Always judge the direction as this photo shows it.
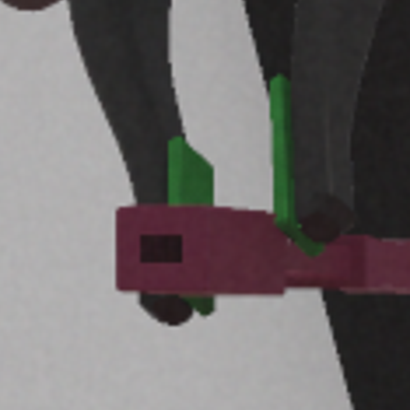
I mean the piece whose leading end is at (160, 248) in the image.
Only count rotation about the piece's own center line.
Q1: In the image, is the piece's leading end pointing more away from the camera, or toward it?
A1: toward
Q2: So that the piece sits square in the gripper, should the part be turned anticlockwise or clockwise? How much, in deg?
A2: anticlockwise, 27°
